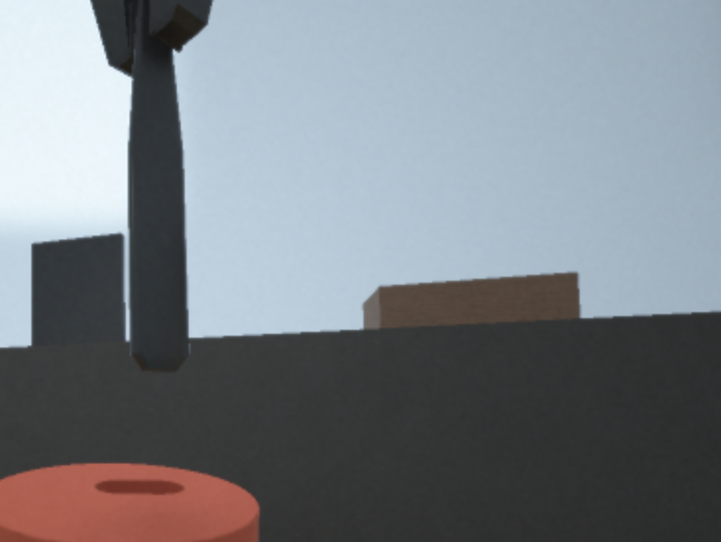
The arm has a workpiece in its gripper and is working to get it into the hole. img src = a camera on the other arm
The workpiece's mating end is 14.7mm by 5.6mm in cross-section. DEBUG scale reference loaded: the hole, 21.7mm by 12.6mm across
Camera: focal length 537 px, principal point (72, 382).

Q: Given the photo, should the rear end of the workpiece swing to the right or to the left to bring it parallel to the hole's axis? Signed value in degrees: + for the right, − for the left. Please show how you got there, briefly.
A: Leading end at (159, 370)
50 mm back along its center line: (156, 178)
If it were straight, that would be at (162, 158)
The difference has a component of 5.3 px to the left
At about 4.12 px/mm, that's 5.3 / 4.12 = 1.3 mm
Its rear end leans asin(1.3 / 50) = 1° that way, so its leading end points to the right
=> 1

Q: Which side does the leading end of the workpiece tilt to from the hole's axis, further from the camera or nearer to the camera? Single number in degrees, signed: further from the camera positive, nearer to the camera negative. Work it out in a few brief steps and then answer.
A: If it were straight, the workpiece would be seen about 87° from end-on
It's seen about 99° from end-on
Its rear end leans 99 - 87 = 12° further from the camera, so its leading end points nearer to the camera
=> -12

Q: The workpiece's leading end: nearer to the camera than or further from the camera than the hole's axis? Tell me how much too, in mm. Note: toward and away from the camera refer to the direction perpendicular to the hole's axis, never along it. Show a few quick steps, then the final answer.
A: Leading end at (159, 370), hole at (139, 486)
Gap along the axis ≈ 28.2 mm
Pushed straight in, it lands at (158, 484)
Its miss has a component of 3.1 px further from the camera
Scale that way ≈ 1.1 px/mm
Offset = 3.1 / 1.1 = 2.8 mm
=> Further, 2.8 mm

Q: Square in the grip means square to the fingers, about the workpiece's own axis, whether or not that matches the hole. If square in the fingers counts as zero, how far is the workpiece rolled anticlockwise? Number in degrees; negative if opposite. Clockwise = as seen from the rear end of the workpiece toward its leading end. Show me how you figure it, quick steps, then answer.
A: Across its leading end, its midline runs from (142, 370) to (177, 371)
Square in the fingers, that would run from (146, 368) to (172, 372)
So it's rolled about 28° clockwise
=> -28

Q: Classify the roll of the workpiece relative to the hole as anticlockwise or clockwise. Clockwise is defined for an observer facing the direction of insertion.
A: Anticlockwise
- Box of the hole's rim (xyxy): [94, 479, 184, 494]
